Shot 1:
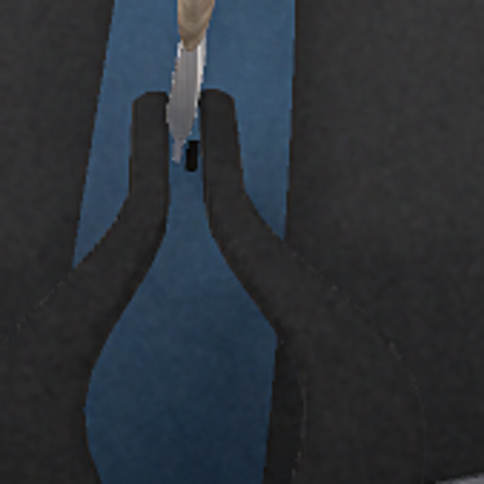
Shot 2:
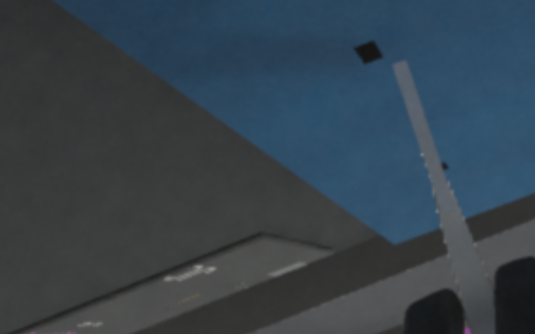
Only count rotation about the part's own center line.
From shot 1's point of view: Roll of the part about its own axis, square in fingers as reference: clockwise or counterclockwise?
clockwise

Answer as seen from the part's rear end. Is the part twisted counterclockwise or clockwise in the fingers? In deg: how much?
11° clockwise

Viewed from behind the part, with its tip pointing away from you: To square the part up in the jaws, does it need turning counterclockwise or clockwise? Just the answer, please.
counterclockwise
